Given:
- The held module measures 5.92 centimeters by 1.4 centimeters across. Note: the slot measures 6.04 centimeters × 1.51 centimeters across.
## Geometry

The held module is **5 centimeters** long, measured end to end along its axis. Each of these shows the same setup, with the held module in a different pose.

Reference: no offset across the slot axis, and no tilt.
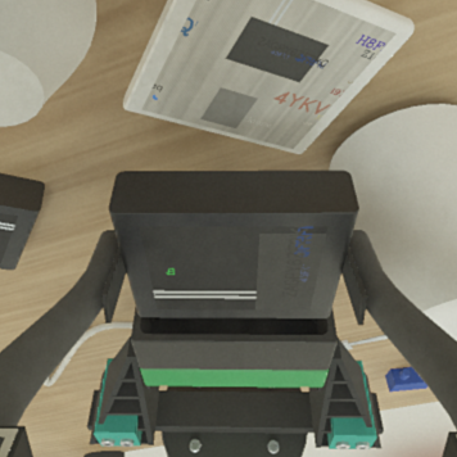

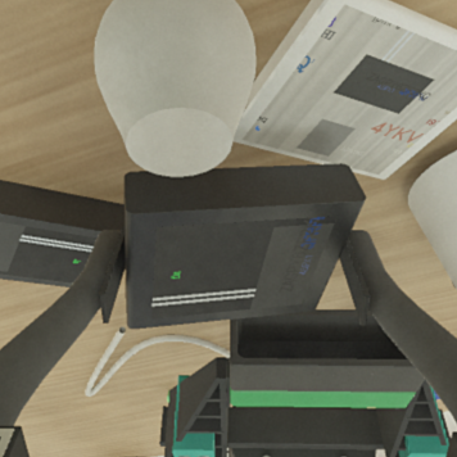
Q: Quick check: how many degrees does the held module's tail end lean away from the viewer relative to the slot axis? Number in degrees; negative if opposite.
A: 4
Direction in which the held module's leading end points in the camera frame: [-0.11, 0.75, 0.65]
